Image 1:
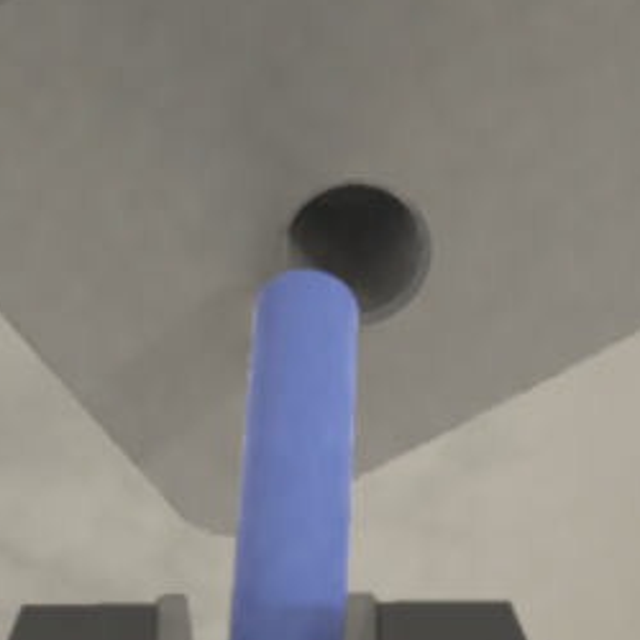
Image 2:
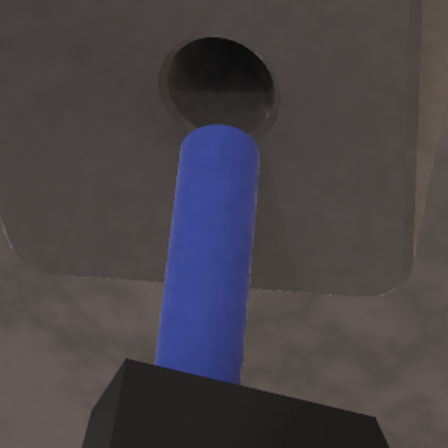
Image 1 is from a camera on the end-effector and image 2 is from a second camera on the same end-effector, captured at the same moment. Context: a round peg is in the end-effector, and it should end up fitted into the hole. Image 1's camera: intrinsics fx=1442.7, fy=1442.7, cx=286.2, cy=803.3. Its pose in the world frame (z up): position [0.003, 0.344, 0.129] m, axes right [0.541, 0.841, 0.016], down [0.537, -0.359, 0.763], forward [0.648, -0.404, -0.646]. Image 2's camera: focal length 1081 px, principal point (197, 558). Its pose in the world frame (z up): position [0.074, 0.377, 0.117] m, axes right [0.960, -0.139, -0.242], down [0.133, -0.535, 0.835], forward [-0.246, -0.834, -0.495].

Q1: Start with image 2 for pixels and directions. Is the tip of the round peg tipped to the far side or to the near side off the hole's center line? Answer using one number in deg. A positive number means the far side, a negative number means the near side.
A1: -5
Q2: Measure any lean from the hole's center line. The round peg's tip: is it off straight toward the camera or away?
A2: Toward, by 5°.
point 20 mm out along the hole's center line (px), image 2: (156, 259)
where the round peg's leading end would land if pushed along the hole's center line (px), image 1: (304, 289)
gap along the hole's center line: 2.7 mm
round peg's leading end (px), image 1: (305, 311)
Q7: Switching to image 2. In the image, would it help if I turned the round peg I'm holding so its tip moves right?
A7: Yes
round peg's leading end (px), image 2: (220, 155)
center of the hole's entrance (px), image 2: (219, 93)
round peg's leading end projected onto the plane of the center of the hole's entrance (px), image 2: (227, 134)
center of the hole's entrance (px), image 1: (352, 256)
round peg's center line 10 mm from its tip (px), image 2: (210, 249)
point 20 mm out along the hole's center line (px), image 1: (368, 435)
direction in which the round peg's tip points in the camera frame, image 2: [0.09, -0.92, 0.38]
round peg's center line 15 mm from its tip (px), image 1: (295, 483)
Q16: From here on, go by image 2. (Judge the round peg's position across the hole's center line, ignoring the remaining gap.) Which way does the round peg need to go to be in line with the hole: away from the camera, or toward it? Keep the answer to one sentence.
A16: It needs to go toward the camera.
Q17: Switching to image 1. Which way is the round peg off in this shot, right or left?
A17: It's off to the left.
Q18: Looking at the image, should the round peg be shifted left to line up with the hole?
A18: No
